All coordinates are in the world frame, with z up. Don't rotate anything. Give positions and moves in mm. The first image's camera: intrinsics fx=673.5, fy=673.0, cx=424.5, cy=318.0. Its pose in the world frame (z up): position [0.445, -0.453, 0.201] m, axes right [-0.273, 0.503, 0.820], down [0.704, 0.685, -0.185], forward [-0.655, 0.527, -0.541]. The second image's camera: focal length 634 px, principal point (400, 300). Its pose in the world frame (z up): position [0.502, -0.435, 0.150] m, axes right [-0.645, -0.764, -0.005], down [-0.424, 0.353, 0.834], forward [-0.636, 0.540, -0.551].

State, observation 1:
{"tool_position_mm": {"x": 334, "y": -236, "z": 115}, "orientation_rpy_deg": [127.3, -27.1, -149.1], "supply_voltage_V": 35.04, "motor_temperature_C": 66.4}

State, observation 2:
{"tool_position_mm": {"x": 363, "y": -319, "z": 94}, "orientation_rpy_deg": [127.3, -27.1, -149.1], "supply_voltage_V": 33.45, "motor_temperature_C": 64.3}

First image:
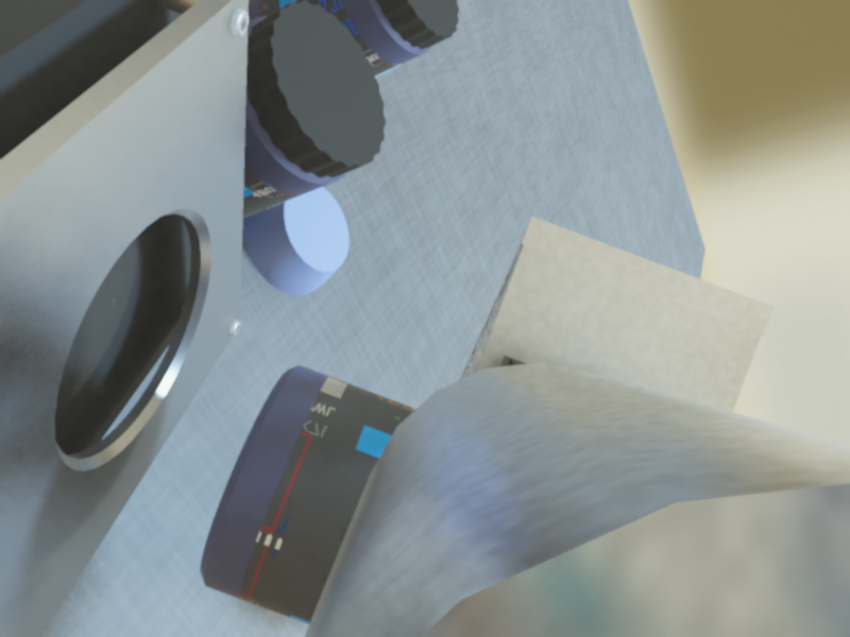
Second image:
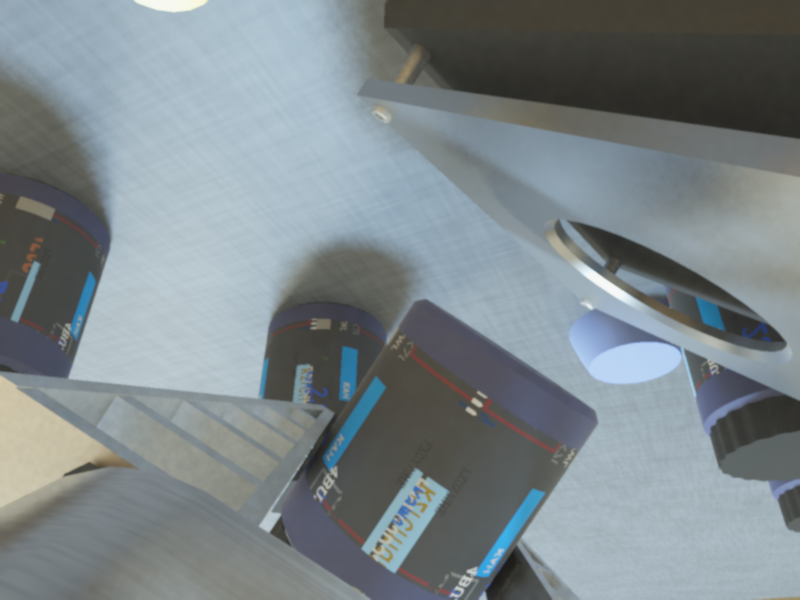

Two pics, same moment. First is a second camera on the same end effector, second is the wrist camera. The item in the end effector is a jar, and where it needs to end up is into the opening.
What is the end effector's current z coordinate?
94 mm
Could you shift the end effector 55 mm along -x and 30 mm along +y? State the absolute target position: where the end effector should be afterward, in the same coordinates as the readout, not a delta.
{"x": 308, "y": -289, "z": 94}
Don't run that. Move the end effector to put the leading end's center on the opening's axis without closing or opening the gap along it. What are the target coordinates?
{"x": 351, "y": -332, "z": 107}
